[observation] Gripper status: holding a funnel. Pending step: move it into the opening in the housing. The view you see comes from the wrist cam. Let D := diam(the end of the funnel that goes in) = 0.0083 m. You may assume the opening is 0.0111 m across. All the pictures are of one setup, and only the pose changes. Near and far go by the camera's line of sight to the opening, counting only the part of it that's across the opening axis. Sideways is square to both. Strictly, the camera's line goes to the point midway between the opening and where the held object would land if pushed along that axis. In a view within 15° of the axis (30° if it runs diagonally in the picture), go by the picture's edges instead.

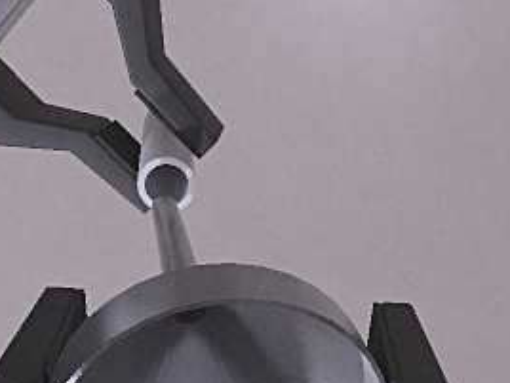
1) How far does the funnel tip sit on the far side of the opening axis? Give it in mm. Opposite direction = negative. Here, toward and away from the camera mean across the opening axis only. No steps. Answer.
3.7
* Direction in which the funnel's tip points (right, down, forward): [-0.19, -0.55, 0.81]

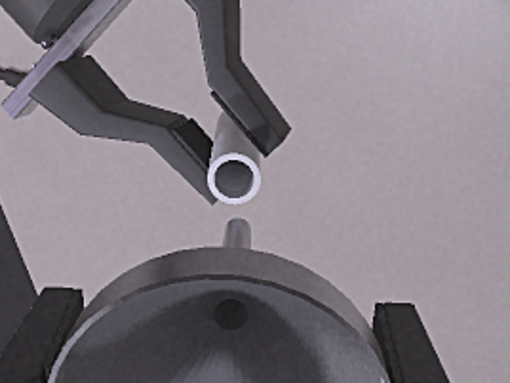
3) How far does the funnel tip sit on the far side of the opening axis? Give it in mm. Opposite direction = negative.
4.4
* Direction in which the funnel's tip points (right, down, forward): [0.01, -0.48, 0.88]

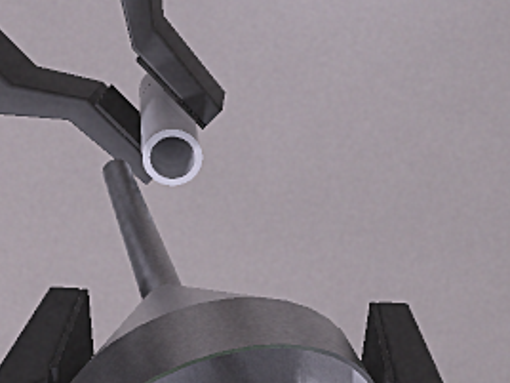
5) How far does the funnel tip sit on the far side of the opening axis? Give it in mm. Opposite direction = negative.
-0.2
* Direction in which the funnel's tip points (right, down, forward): [-0.31, -0.67, 0.67]

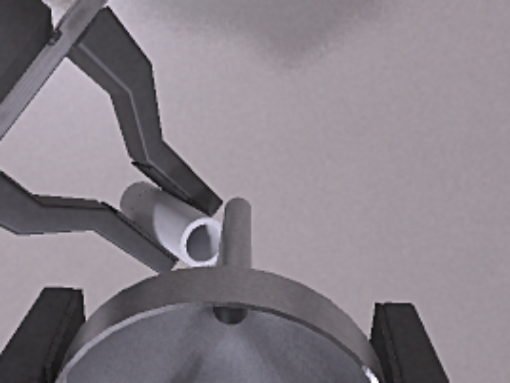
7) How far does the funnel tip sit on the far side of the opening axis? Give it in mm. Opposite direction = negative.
-10.2
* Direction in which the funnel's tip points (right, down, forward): [0.02, -0.55, 0.83]

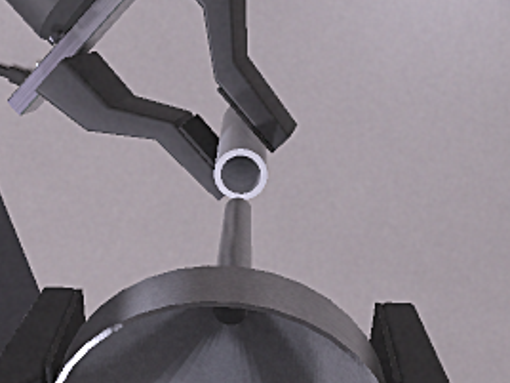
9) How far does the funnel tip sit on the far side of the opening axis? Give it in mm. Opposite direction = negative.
0.0
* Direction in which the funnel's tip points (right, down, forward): [0.02, -0.55, 0.83]

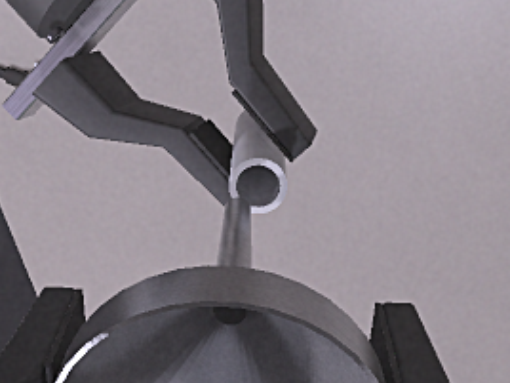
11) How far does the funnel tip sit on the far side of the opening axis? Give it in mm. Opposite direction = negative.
4.5
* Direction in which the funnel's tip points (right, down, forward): [0.02, -0.55, 0.83]

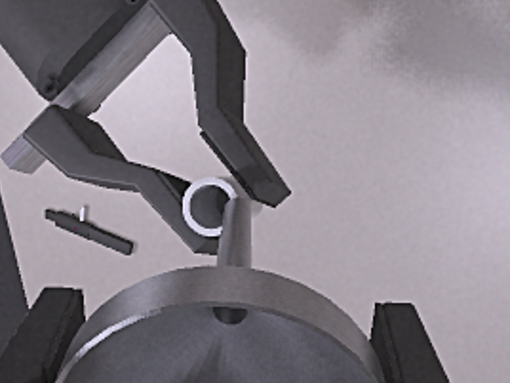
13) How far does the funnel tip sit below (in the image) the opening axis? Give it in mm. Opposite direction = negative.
0.6
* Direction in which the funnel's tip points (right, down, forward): [0.02, -0.55, 0.83]

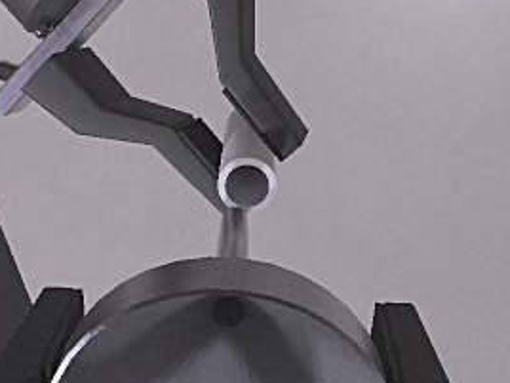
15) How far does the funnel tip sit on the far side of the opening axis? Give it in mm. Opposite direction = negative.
7.7
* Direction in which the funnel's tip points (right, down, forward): [0.00, -0.52, 0.85]
